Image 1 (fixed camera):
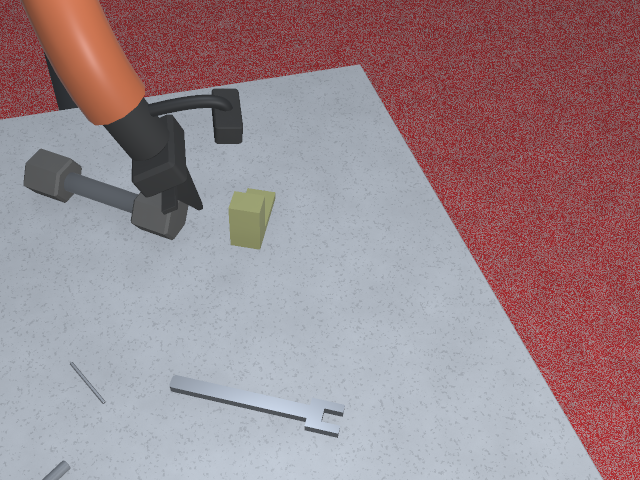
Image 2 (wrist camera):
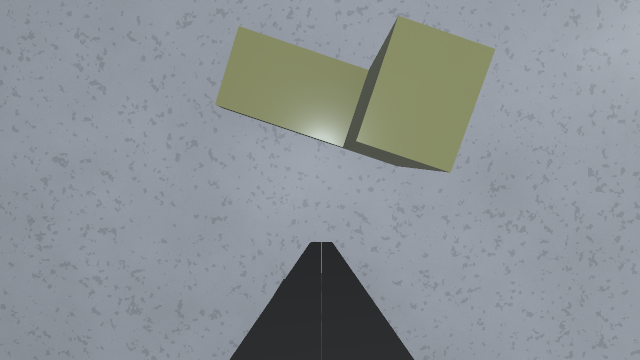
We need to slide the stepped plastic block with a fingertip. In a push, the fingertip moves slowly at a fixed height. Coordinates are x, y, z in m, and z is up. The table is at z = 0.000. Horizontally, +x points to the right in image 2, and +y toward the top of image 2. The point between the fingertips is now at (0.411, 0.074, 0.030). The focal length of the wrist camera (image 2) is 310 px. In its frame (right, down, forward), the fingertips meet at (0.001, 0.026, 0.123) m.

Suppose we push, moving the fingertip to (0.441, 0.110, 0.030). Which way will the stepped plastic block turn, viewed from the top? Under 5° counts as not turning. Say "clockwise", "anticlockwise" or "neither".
anticlockwise

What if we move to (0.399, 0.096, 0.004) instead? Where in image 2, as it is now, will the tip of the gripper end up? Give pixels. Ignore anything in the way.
(296, 185)

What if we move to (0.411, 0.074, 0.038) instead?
(321, 252)

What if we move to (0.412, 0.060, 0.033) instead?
(324, 284)

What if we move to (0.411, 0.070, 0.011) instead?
(321, 244)
